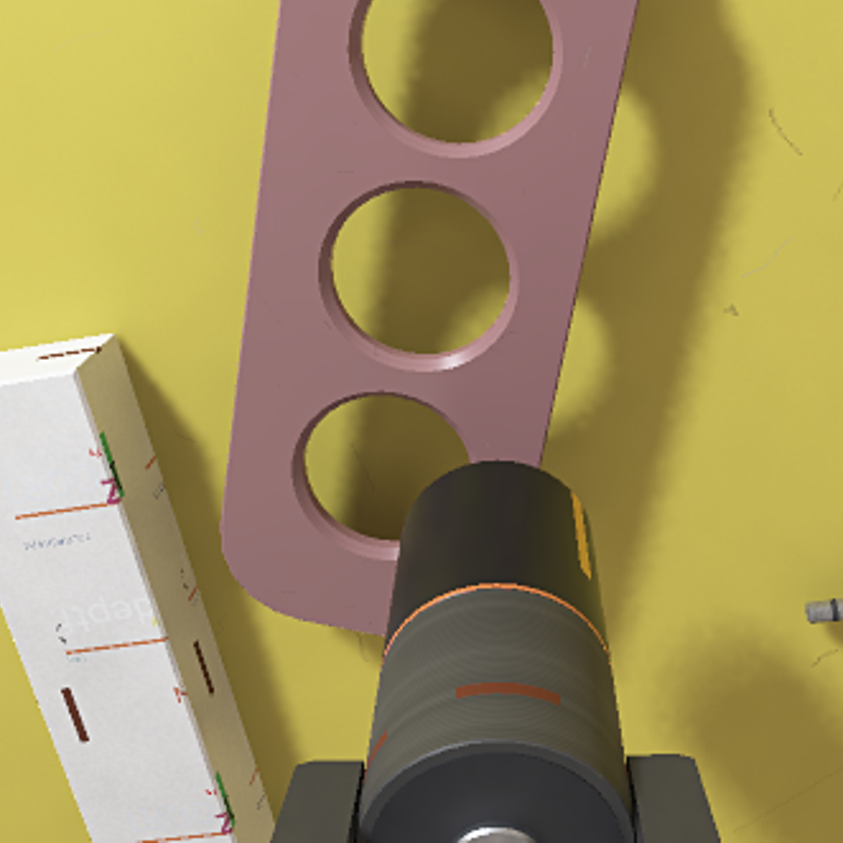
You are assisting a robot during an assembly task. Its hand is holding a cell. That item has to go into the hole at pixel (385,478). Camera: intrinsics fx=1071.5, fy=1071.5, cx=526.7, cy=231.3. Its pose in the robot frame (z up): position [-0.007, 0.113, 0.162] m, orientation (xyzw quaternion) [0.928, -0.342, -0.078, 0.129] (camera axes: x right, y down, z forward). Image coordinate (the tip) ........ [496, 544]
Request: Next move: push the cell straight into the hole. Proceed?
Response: Not yet. Tilt the cell's back end 5 deg left, pivoting on its tip. Move the cell 18 mm left and 6 mm away from the camera. Then push it straight in.
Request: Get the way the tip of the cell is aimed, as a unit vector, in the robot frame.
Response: [-0.06, 0.05, -1.00]
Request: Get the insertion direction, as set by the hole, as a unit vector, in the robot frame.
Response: [0.00, 0.00, -1.00]
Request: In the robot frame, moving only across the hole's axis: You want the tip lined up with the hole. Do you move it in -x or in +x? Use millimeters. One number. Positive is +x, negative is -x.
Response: -15
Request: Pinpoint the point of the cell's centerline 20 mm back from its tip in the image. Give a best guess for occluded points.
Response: [496, 641]
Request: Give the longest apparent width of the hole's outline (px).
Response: 172
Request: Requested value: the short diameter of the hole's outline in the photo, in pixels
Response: 150
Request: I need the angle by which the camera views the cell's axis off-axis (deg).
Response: 33
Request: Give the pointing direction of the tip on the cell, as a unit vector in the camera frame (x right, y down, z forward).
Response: [-0.03, -0.29, 0.96]
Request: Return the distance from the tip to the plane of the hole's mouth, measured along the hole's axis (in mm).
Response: 19
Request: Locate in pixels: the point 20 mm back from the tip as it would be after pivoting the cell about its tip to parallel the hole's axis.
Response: [482, 640]
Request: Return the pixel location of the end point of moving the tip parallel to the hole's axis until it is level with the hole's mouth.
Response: [507, 473]
